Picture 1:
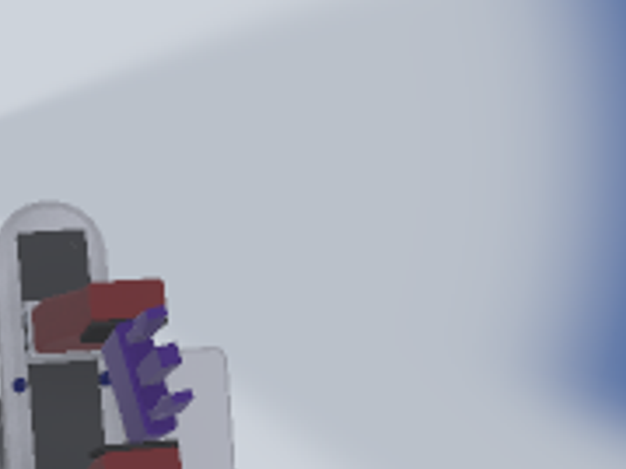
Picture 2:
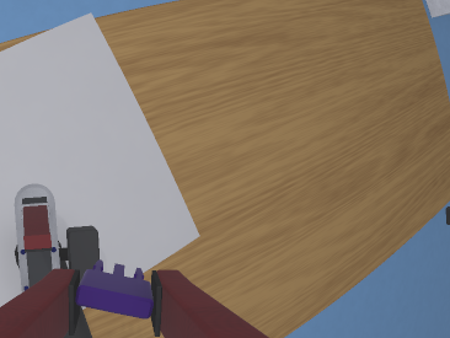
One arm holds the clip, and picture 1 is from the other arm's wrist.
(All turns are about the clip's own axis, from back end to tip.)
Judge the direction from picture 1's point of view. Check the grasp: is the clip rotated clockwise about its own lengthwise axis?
No

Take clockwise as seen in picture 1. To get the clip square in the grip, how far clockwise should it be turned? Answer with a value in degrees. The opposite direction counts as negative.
11

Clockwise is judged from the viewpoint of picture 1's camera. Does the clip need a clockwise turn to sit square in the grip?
Yes

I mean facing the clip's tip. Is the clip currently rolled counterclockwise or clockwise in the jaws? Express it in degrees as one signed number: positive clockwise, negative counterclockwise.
-11
